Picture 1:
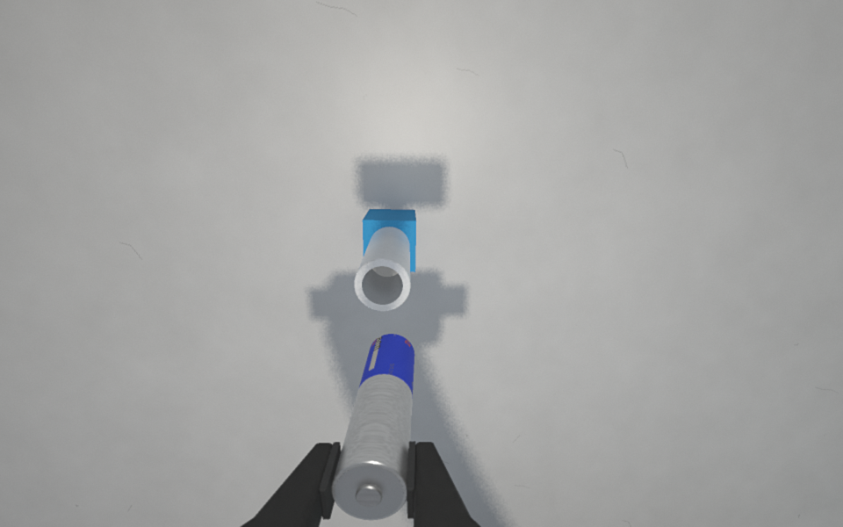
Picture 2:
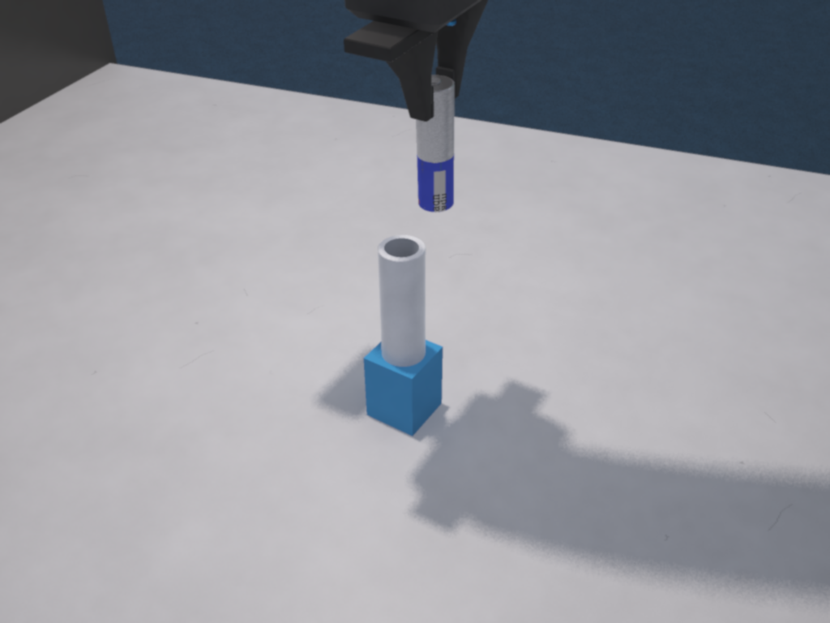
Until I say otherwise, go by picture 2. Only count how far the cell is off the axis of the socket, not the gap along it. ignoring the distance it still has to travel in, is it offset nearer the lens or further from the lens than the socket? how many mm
nearer the lens, 5 mm
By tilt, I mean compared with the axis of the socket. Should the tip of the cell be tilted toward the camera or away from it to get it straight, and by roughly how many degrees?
Toward the camera, 2.2°
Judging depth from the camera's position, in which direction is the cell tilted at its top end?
Toward the camera's position
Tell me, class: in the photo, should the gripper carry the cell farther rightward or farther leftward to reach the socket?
It should carry it farther leftward.
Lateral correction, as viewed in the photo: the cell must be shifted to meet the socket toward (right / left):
Left
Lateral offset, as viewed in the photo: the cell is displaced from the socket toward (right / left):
Right
